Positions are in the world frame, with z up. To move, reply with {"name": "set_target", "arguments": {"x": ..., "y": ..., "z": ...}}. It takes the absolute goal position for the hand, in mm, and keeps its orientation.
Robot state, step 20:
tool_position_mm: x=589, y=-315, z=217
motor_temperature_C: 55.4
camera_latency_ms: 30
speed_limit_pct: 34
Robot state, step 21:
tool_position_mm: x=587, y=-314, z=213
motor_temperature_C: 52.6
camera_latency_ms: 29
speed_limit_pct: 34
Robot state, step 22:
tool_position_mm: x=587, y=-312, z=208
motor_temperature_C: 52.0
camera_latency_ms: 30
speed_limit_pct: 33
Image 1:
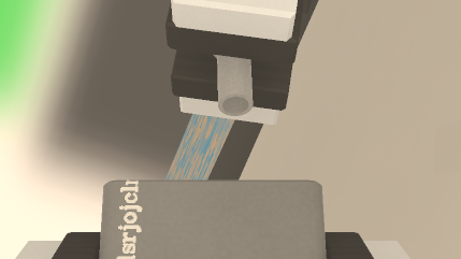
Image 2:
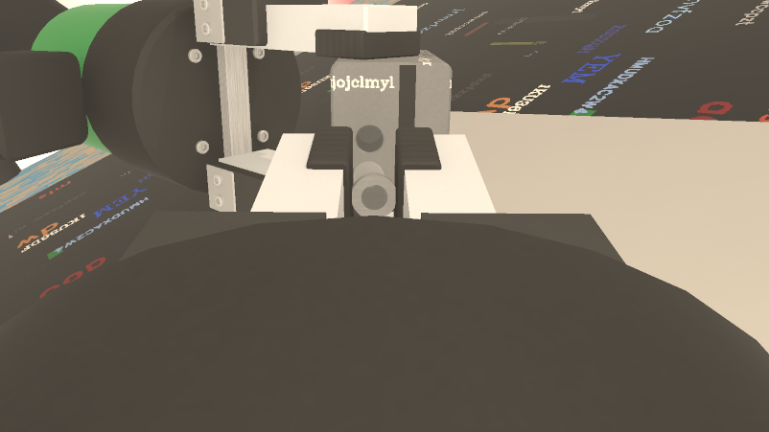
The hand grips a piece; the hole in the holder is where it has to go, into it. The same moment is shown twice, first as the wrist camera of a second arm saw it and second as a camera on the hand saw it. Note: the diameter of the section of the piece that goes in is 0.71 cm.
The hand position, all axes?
x=587, y=-312, z=208
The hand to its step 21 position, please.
{"name": "set_target", "arguments": {"x": 587, "y": -314, "z": 213}}
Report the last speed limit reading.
33%
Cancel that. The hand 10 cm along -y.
{"name": "set_target", "arguments": {"x": 587, "y": -412, "z": 208}}
